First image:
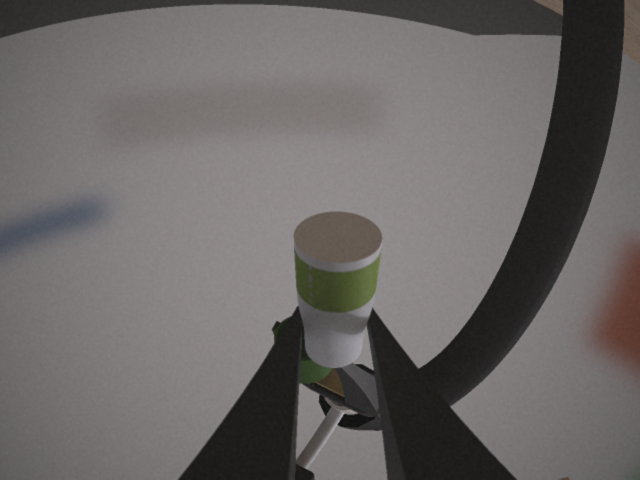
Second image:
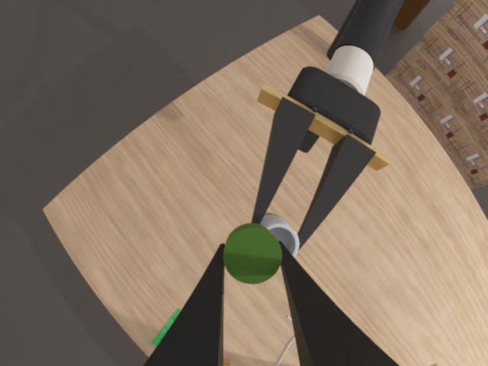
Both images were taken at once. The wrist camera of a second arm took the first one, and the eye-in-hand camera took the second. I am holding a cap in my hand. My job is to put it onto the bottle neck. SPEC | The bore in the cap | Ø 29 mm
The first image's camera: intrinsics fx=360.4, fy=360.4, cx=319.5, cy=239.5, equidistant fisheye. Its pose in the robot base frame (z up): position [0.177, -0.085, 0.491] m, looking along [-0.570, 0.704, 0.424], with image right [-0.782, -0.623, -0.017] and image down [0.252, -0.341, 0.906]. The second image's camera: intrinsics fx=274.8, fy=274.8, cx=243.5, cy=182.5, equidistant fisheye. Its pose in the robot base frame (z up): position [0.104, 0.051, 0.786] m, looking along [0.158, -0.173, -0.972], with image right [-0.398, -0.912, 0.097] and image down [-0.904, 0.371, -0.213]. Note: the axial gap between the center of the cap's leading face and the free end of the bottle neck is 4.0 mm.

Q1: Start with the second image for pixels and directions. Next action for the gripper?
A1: Shift the cap 17.6 mm to the right and 1.2 mm toward the top of the picture. Then guide it straight on.
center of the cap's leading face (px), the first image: (304, 335)
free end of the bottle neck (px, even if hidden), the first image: (333, 345)
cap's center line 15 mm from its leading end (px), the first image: (305, 352)
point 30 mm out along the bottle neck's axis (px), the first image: (332, 377)
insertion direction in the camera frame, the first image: [0.00, -0.81, -0.59]
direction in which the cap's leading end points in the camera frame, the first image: [0.00, -0.81, -0.59]
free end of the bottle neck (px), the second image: (277, 245)
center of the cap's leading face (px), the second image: (250, 248)
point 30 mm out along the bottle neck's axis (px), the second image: (285, 255)
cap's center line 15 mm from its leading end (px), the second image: (252, 253)
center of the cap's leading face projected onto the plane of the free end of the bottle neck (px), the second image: (250, 247)
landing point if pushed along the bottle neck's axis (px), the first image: (304, 330)
